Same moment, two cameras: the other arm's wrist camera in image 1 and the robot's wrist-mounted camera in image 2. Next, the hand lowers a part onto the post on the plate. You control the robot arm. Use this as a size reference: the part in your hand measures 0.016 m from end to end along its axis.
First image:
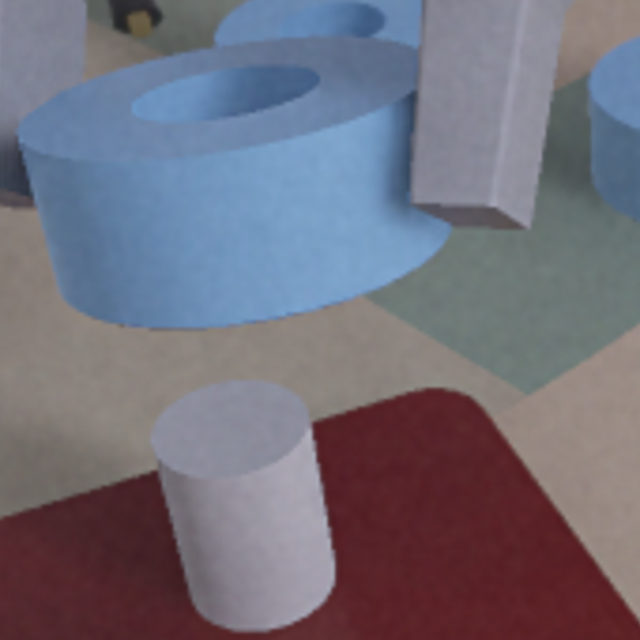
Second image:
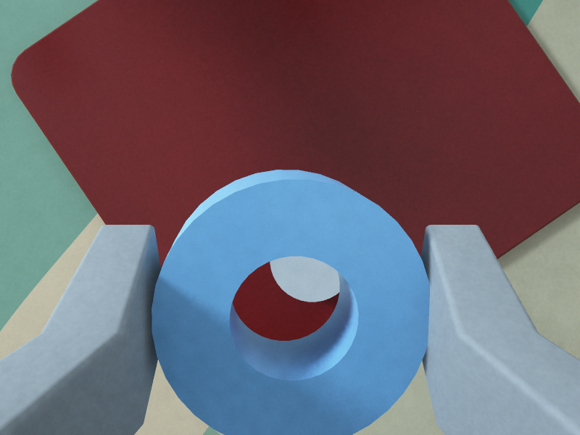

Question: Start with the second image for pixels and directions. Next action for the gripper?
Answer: Swing the part's back end 5 deg left and 10 deg toward the top of the picture, pivoting on its leading end. Shift the part 5.1 mm right and 3.7 mm toward the top of the picture. Then slide it straight on.
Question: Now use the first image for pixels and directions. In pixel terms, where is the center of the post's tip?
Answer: (230, 427)
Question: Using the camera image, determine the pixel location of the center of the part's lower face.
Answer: (256, 248)
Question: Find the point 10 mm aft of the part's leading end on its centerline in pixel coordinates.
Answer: (237, 150)
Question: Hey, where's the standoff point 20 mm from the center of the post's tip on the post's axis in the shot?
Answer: (195, 266)
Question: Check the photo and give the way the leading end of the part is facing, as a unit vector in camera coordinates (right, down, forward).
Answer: [0.12, 0.87, 0.48]
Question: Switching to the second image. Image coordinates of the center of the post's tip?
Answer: (312, 259)
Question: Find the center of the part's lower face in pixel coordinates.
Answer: (285, 288)
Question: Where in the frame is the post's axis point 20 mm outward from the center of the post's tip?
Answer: (316, 265)
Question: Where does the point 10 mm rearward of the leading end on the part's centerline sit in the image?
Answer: (291, 307)
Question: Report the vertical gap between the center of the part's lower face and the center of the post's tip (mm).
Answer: 20.0
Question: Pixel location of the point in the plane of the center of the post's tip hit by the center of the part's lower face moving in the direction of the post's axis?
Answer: (286, 278)
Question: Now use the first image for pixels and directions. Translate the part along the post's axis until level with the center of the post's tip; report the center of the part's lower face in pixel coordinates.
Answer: (286, 409)
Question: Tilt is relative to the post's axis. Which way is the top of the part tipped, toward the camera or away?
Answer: away
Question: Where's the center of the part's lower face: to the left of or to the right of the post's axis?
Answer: right
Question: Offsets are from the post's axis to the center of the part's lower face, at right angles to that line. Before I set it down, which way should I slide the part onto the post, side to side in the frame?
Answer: Left
